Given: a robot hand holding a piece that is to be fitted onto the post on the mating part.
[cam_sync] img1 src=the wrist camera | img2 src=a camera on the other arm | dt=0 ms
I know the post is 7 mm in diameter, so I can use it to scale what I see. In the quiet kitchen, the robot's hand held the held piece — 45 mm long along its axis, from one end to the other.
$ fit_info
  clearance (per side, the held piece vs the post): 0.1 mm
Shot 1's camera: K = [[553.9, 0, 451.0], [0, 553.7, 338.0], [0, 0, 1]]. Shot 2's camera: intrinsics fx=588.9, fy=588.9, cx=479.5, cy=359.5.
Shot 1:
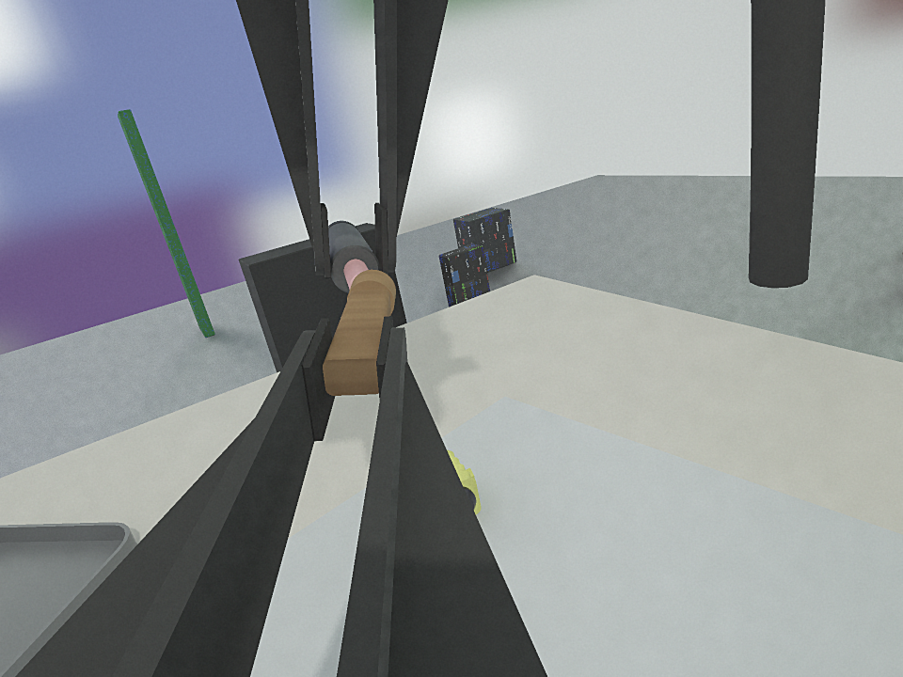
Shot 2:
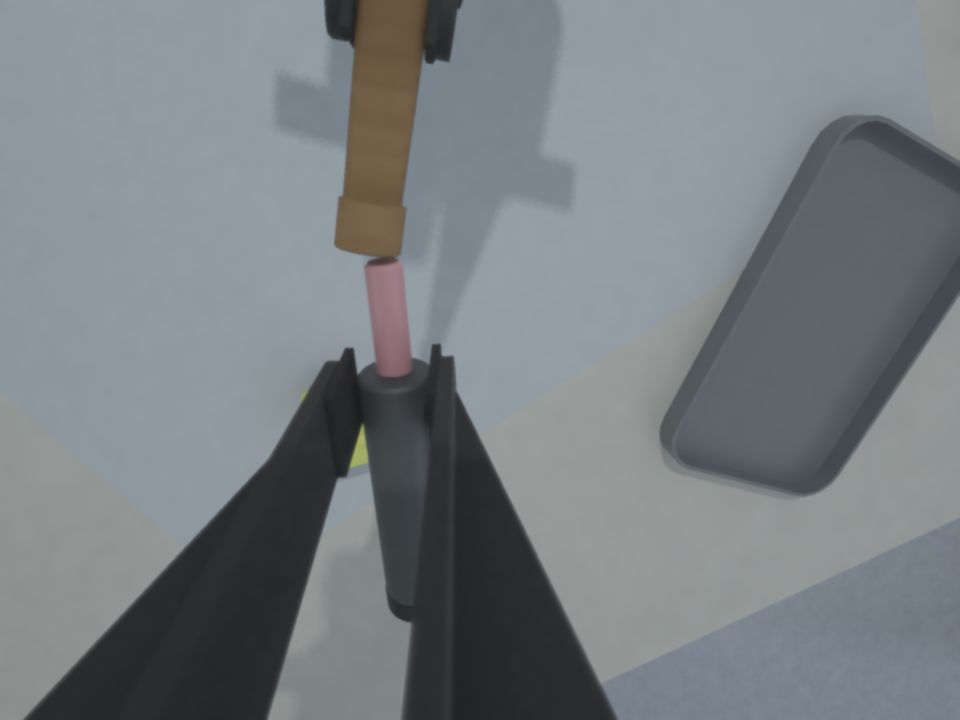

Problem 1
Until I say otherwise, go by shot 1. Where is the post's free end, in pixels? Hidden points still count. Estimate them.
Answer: [362, 287]
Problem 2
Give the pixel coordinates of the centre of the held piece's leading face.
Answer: [373, 290]
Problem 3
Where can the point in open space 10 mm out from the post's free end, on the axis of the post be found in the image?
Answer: [366, 296]
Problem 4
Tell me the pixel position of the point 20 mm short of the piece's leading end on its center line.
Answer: [366, 322]
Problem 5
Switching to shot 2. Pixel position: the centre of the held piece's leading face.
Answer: [367, 250]
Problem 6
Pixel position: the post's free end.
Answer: [383, 261]
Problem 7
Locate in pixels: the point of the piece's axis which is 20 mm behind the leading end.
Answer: [380, 132]
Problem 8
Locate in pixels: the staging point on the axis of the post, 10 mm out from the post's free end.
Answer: [376, 204]
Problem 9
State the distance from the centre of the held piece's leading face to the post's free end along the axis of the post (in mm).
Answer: 2.0
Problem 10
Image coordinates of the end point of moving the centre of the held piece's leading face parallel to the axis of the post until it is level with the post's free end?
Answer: [368, 261]
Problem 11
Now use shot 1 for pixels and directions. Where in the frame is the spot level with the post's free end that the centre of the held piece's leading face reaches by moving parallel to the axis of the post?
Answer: [372, 288]
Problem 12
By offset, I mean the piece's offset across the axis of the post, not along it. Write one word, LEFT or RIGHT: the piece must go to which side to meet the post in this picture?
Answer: LEFT
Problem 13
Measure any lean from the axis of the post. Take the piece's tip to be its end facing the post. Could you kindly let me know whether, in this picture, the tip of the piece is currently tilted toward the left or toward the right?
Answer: The tip is tilted toward the right.
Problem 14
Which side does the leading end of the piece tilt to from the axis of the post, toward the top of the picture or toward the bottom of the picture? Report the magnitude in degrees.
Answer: 7.5° up
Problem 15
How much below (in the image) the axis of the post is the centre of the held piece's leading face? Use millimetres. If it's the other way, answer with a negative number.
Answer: 0.6
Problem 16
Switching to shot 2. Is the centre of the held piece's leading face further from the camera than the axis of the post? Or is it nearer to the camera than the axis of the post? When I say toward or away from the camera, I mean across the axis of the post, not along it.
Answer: further
